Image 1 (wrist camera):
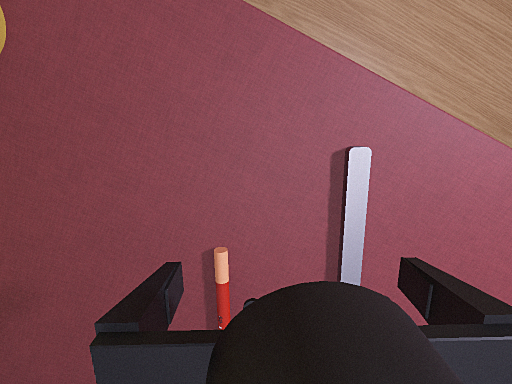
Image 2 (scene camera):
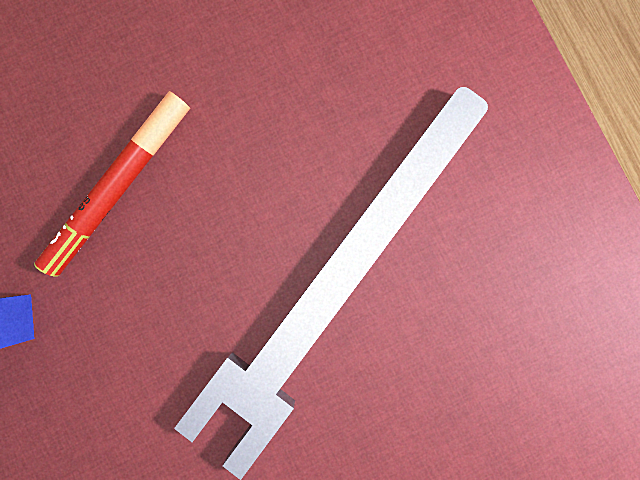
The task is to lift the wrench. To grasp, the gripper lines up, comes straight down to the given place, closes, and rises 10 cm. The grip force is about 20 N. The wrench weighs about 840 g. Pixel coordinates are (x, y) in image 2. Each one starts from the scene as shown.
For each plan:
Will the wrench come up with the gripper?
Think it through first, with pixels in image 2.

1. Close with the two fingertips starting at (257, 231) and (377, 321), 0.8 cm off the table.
Way in: clear.
The fingers overlap it by 0.6 cm from their tips.
Width at the pads: 2.3 cm
Once gripped, the pads press on it head-on.
Weight: about 840 g
Center of mass: (331, 286), 0.1 cm horizontally from the middle of where it's gripped
The pads can hold that.
Answer: Yes.

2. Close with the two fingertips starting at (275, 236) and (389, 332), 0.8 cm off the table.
Way in: clear.
The fingers overlap it by 0.6 cm from their tips.
Width at the pads: 2.4 cm
Once gripped, the pads press on it head-on.
Weight: about 840 g
Center of mass: (331, 286), 0.1 cm horizontally from the middle of where it's gripped
The pads can hold that.
Answer: Yes.

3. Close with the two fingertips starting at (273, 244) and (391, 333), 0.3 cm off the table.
Way in: clear.
The fingers overlap it by 1.1 cm from their tips.
Width at the pads: 2.3 cm
Once gripped, the pads press on it head-on.
Weight: about 840 g
Center of mass: (331, 286), 0.1 cm horizontally from the middle of where it's gripped
The pads can hold that.
Answer: Yes.

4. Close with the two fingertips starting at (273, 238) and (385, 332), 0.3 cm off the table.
Way in: clear.
The fingers overlap it by 1.1 cm from their tips.
Width at the pads: 2.4 cm
Once gripped, the pads press on it head-on.
Weight: about 840 g
Center of mass: (331, 286), 0.1 cm horizontally from the middle of where it's gripped
The pads can hold that.
Answer: Yes.

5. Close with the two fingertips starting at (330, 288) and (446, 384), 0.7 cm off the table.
Way in: a finger hits the wrench at (323, 297).
Answer: No.

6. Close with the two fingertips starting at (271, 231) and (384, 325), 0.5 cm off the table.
Way in: clear.
The fingers overlap it by 0.9 cm from their tips.
Width at the pads: 2.4 cm
Once gripped, the pads press on it head-on.
Weight: about 840 g
Center of mass: (331, 286), 0.3 cm horizontally from the middle of where it's gripped
The pads can hold that.
Answer: Yes.

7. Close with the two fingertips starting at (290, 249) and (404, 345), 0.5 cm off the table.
Way in: clear.
The fingers overlap it by 0.9 cm from their tips.
Width at the pads: 2.3 cm
Once gripped, the pads press on it head-on.
Weight: about 840 g
Center of mass: (331, 286), 0.1 cm horizontally from the middle of where it's gripped
The pads can hold that.
Answer: Yes.
